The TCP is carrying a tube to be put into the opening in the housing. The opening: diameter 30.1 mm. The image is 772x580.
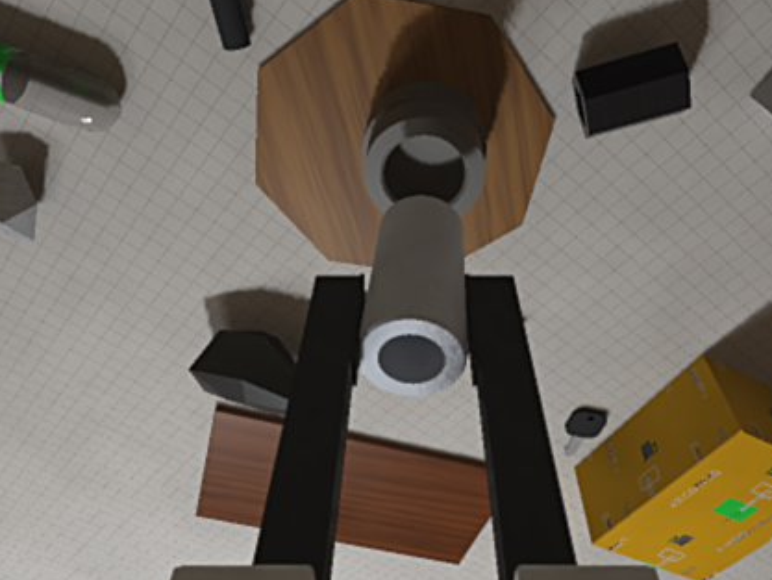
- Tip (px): [421, 233]
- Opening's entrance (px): [424, 175]
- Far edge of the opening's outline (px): [424, 211]
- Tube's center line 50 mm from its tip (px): [413, 332]
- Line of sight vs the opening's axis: 27 degrees
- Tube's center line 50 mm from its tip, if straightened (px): [420, 332]
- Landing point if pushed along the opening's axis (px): [421, 191]
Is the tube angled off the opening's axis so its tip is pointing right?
Yes
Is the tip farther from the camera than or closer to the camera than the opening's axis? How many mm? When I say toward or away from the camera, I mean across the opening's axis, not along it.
Farther, 6.5 mm
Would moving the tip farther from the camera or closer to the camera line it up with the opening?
Closer
